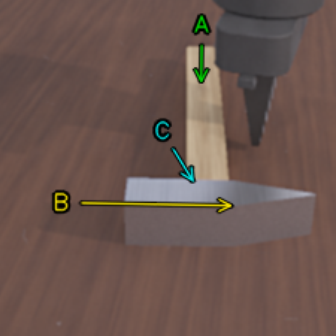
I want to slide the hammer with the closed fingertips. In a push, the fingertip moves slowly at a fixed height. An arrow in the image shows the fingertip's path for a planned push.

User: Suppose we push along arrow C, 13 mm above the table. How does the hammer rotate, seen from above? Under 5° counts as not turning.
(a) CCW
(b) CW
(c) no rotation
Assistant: b
